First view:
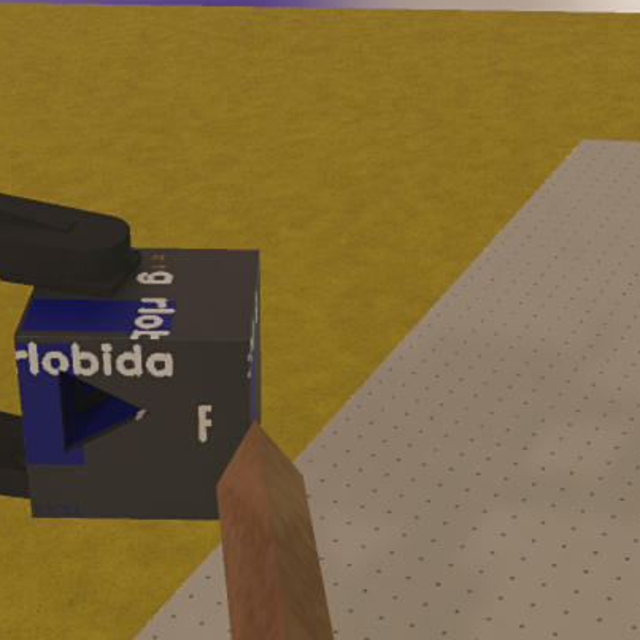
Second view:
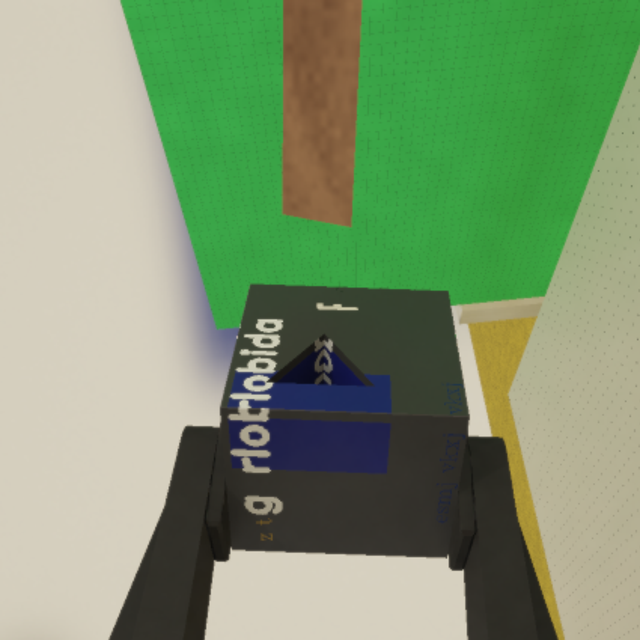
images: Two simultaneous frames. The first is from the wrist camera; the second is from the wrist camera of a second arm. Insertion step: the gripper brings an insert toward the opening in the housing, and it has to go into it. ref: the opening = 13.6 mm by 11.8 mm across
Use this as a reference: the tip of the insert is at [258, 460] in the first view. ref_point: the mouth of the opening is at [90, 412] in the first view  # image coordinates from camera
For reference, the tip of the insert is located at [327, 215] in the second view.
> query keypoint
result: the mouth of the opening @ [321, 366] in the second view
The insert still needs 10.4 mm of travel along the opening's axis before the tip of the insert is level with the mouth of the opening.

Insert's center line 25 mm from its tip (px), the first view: [278, 602]
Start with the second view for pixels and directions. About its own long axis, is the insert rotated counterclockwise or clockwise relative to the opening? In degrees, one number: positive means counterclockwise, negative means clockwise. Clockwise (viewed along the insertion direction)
-27
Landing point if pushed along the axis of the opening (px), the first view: [262, 412]
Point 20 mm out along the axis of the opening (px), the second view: [323, 218]
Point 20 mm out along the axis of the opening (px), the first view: [62, 509]
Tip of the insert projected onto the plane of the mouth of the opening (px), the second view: [326, 280]
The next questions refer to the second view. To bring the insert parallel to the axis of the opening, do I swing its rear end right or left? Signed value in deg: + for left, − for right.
1
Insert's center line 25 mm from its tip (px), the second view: [333, 20]
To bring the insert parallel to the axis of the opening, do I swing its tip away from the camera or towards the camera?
Away
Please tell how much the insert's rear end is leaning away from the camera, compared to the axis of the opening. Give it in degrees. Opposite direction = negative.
8
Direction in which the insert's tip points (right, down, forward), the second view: [-0.04, 0.87, 0.48]
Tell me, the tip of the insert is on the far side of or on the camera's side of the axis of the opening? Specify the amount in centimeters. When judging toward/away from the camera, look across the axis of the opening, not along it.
Far side, 2.28 cm
